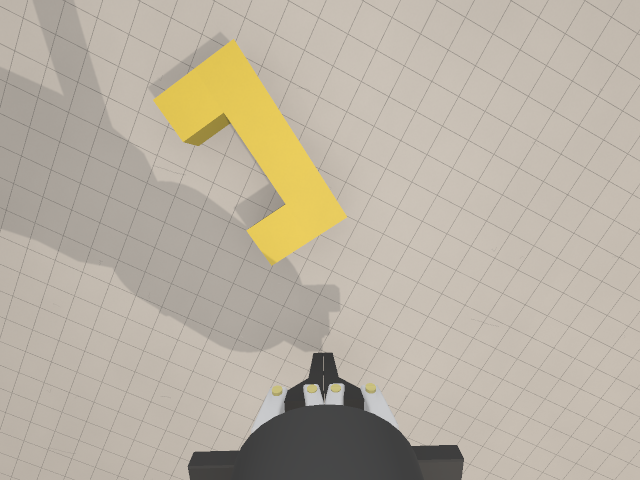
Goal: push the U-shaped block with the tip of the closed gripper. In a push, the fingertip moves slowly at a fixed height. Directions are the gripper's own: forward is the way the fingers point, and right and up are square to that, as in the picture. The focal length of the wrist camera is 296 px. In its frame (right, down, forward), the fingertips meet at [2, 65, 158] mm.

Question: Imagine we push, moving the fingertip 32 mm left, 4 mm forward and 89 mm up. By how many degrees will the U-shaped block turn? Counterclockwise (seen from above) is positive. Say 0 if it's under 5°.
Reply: -17
